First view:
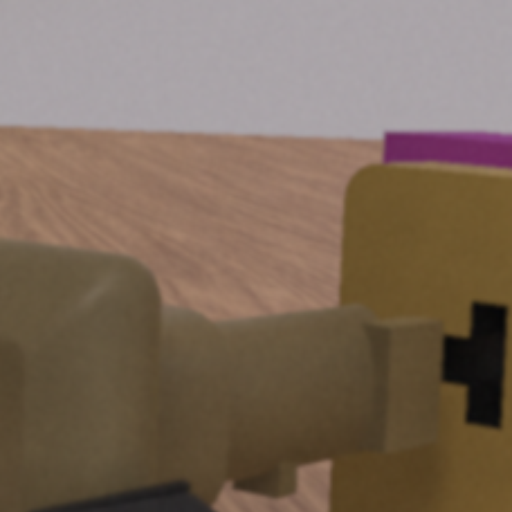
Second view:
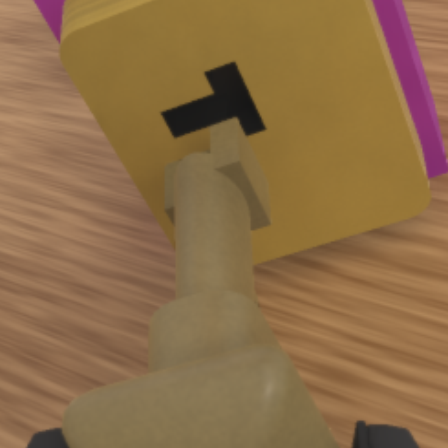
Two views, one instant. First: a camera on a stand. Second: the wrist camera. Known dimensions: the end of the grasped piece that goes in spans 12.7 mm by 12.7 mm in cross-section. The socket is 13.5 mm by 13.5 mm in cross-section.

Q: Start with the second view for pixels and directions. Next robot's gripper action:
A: It's lined up and straight, so push it straight in.
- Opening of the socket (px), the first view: (453, 359)
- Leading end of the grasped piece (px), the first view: (393, 373)
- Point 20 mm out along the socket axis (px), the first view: (340, 378)
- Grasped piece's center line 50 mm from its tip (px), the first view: (46, 430)
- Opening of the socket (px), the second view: (208, 111)
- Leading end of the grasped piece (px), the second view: (211, 161)
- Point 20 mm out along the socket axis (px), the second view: (211, 203)
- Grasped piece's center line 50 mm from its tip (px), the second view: (220, 444)
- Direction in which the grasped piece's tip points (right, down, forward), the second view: [0.00, -0.79, 0.61]
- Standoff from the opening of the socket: 11.0 mm
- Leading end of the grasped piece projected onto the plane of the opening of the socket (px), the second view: (209, 112)
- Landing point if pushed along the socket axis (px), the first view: (453, 363)
